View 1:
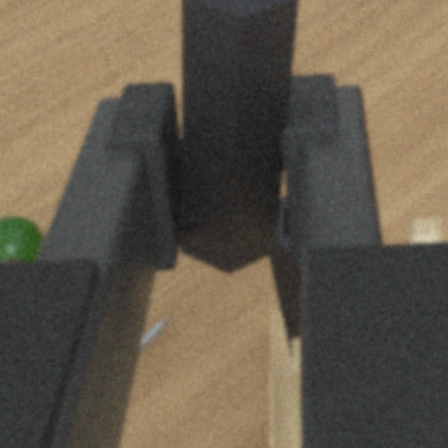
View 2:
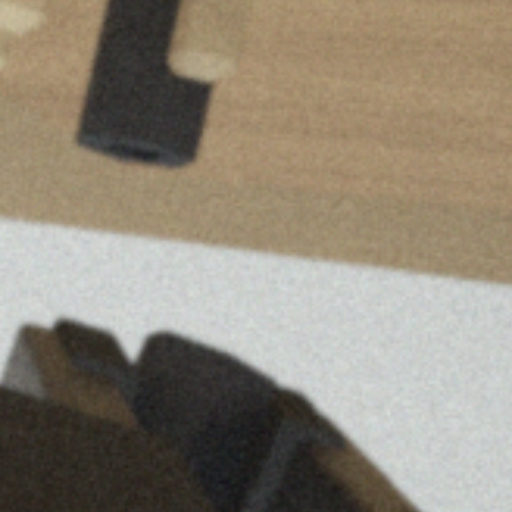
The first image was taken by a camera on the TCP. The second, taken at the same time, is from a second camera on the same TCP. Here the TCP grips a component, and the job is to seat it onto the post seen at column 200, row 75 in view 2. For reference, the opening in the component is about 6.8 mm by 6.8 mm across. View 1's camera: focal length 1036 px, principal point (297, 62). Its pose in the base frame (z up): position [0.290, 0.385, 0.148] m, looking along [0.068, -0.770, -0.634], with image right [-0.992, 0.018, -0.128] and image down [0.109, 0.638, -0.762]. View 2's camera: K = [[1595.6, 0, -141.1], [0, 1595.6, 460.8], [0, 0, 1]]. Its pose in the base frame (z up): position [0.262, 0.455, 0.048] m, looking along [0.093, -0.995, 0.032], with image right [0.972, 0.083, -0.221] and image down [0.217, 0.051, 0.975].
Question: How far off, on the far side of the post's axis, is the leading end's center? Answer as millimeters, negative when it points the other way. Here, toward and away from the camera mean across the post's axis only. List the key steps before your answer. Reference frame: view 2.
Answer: View 2: leading end at (211, 355), post at (200, 75)
View 1: leading end at (228, 233), post at (309, 349)
Let g be the gap along the axis, d the offset away from view 2's camera, and s the offset to the right in view 2
s ≈ 8.0 mm
In view 2 it looks 28.8 mm out along the axis: 0.97 g + 0.24 d - 0.01 s = 28.8
In view 1 it looks 18.3 mm out along the axis: 0.58 g + 0.81 d - 0.1 s = 18.3
Solving: g = 29.1 mm, d = 2.7 mm
Answer: 2.7
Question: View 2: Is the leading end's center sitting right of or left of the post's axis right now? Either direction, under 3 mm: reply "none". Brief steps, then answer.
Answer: Leading end at (211, 355), post at (200, 75)
Gap along the axis ≈ 29.0 mm
Pushed straight on, it lands at (272, 94)
Its miss has a component of 75.0 px right
Scale that way ≈ 9.42 px/mm
Offset = 75.0 / 9.42 = 8.0 mm
Answer: right
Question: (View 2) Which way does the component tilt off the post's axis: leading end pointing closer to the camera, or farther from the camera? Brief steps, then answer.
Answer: If it were straight, the component would be seen about 85° from end-on
It's seen about 82° from end-on
Its tail end leans 85 - 82 = 3° closer to the camera, so its leading end points farther from the camera
Answer: farther
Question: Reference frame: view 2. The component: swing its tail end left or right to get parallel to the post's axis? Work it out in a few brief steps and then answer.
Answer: Leading end at (211, 355)
10 mm back along its center line: (174, 439)
If it were straight, that would be at (191, 445)
The difference has a component of 17.9 px left
At about 9.33 px/mm, that's 17.9 / 9.33 = 1.9 mm
Its tail end leans asin(1.9 / 10) = 11° that way, so its leading end points right
Answer: right
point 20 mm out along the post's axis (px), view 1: (293, 270)
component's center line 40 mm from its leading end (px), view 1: (238, 14)
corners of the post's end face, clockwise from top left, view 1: (293, 337), (324, 334), (326, 361), (294, 364)
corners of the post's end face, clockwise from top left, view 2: (170, 73), (184, 64), (230, 76), (216, 85)
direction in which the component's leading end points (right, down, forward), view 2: [0.41, -0.91, -0.01]
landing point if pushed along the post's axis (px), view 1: (258, 350)
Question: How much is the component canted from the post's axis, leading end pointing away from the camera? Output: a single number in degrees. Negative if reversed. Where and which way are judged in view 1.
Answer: 2
